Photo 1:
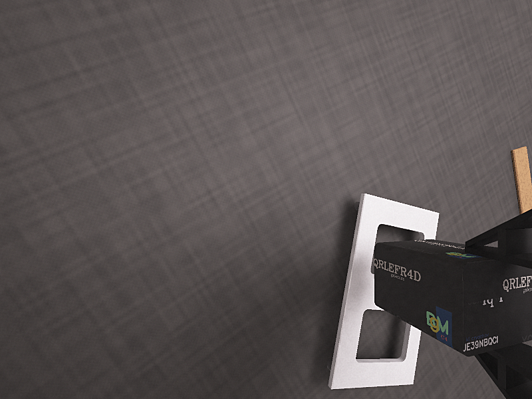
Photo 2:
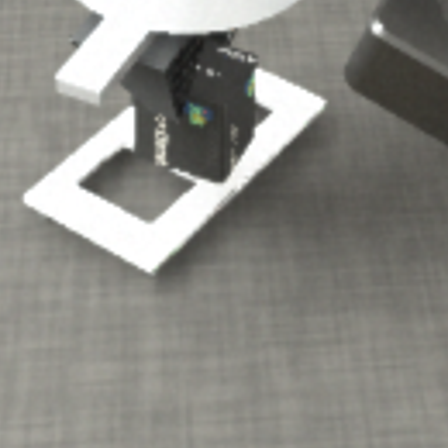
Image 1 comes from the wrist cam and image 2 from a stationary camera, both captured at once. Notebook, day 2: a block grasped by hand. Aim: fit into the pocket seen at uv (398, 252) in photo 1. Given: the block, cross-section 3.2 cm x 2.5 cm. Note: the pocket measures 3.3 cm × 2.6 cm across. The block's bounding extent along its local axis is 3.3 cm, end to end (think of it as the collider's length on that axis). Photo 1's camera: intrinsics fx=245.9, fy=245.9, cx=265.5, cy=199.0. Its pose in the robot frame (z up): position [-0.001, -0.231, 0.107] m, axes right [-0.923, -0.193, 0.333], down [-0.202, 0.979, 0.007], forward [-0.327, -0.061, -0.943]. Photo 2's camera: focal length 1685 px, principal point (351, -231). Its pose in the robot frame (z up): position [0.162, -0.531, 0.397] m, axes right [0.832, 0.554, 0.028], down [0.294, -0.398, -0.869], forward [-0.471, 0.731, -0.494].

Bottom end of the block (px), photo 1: (406, 271)
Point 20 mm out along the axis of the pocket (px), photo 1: (436, 262)
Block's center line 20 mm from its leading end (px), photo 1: (457, 287)
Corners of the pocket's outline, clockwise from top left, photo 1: (378, 222), (425, 233), (417, 280), (369, 274)
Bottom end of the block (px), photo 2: (194, 144)
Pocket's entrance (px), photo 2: (137, 181)
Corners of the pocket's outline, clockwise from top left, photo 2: (71, 183), (124, 138), (202, 179), (151, 227)
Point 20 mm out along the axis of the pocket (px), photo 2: (134, 134)
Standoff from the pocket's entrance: 22.0 mm
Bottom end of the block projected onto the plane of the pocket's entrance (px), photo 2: (195, 196)
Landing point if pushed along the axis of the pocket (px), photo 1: (367, 258)

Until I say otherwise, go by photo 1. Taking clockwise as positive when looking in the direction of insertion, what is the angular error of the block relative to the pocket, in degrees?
-12°

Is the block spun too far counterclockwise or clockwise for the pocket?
Counterclockwise

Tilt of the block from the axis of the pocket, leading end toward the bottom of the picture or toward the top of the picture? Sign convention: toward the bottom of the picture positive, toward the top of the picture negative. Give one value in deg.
0

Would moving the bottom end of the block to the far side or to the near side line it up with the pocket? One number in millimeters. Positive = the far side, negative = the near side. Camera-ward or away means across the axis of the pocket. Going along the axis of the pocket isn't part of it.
18.9

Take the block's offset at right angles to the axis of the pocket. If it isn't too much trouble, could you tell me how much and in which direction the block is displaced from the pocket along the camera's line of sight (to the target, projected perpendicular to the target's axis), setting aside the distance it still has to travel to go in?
18.9 mm toward the camera
